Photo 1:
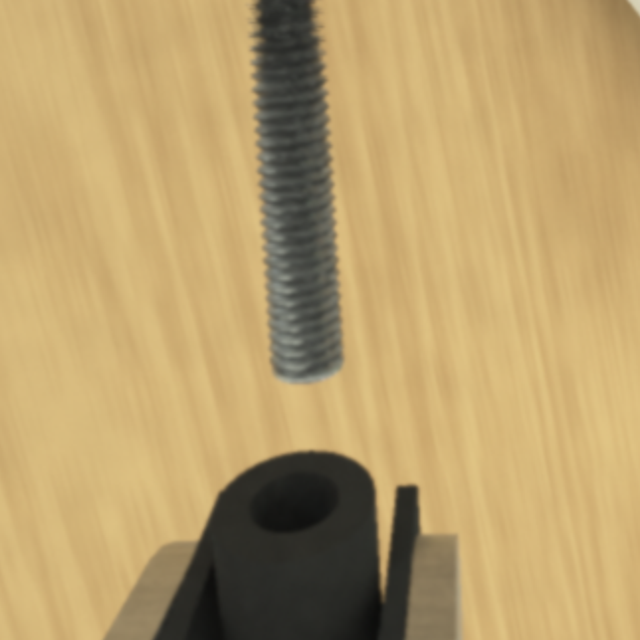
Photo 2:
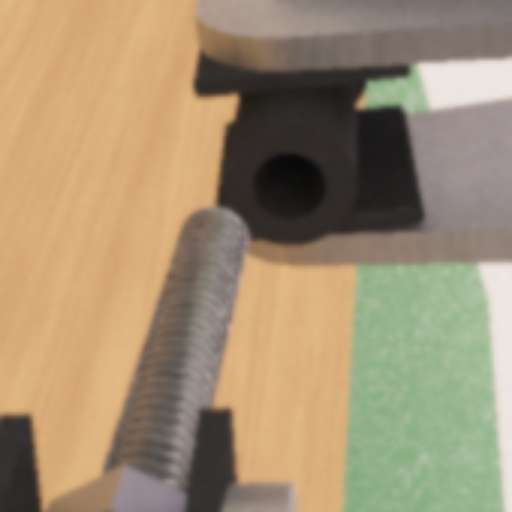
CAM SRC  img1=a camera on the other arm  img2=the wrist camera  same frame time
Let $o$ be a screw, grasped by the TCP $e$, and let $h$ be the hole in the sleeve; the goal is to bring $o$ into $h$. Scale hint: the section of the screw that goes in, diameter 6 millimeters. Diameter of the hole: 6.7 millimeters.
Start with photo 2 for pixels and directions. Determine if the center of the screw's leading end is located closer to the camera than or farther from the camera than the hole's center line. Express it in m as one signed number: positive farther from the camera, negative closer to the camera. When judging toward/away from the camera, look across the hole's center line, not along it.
+0.0010
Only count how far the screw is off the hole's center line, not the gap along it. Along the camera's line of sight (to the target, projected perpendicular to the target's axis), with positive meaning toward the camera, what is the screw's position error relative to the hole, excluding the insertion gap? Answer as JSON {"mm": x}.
{"mm": -1.0}
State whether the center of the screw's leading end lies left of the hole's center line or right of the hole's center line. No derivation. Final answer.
left
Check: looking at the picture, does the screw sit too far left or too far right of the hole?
Too far left
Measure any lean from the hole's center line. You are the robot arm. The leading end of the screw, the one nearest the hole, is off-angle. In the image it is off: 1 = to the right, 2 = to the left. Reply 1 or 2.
1
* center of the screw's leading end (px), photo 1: (308,367)
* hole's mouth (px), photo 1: (294,501)
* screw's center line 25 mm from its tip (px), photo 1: (288,59)
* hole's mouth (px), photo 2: (289,186)
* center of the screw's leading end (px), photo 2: (215,235)
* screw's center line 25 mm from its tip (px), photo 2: (152,462)
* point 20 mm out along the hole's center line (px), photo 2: (275,331)
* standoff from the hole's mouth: 0.0076 m
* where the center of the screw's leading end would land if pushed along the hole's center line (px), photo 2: (224,187)
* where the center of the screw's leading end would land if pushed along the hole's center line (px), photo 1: (314,452)
